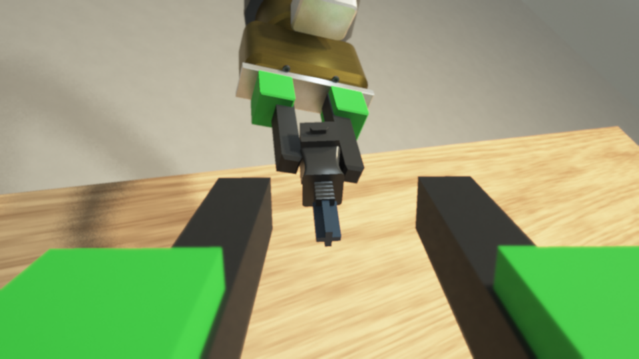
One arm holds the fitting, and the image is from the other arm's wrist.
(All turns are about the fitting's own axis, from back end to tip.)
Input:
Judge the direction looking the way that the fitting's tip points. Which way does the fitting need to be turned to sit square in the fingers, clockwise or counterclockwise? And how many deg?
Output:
Counterclockwise, 16 deg
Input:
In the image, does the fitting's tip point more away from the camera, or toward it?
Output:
Toward
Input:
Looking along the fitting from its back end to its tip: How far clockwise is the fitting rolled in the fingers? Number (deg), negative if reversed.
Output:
16
